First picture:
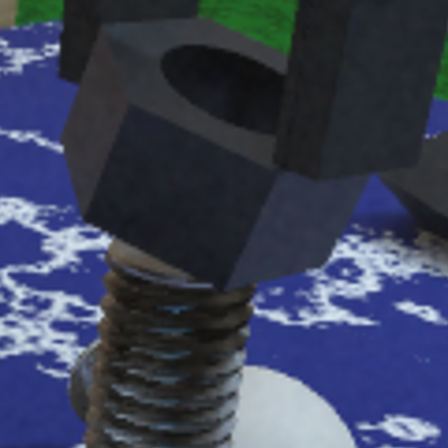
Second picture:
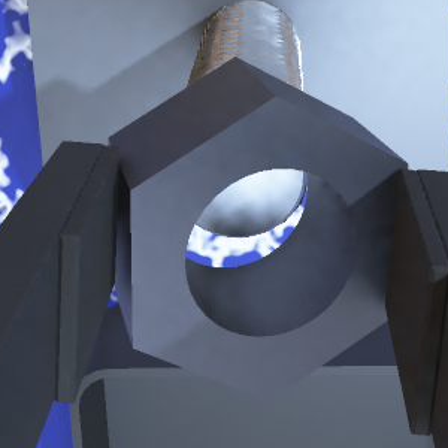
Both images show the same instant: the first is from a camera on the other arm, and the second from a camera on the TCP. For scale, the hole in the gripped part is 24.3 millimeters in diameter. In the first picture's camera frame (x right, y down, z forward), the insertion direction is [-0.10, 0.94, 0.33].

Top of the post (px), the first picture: [183, 251]
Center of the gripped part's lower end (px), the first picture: [189, 203]
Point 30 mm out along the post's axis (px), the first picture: [210, 59]
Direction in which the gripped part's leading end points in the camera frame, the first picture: [-0.31, 0.80, 0.52]
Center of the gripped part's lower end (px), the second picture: [233, 194]
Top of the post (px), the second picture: [236, 174]
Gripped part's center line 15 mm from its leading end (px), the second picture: [261, 236]
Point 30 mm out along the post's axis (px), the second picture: [225, 263]
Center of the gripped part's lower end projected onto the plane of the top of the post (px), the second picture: [235, 175]
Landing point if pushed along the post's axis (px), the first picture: [183, 251]
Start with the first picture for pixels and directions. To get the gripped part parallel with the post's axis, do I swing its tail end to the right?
No
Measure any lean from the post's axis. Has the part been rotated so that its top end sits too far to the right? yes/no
yes
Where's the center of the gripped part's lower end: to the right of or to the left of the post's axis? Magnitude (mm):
0 mm
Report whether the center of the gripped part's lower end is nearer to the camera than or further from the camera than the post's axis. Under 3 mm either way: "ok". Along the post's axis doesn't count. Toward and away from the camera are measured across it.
ok
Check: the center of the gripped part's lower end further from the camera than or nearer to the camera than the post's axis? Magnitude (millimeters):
0 mm
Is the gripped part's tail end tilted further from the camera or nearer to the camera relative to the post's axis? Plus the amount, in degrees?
12° nearer
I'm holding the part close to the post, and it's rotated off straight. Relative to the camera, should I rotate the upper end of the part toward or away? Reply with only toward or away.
away
